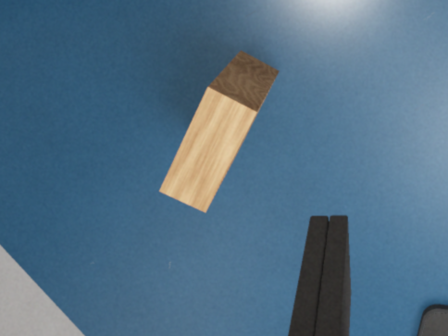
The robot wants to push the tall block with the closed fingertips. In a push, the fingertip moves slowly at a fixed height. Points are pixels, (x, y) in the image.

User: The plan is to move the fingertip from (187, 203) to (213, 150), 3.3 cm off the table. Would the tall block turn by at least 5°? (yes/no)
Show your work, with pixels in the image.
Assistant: In the image, it goes mostly up.
The center of mass is at (224, 126).
The push's line passes through the center of mass.
Pushing up, through the center of mass, slides it with almost no turn.
Answer: no
